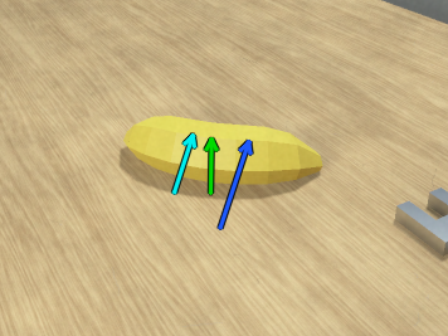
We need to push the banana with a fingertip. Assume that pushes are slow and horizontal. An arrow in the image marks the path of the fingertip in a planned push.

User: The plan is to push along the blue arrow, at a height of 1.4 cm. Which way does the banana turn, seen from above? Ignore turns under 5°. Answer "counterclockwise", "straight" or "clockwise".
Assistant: counterclockwise
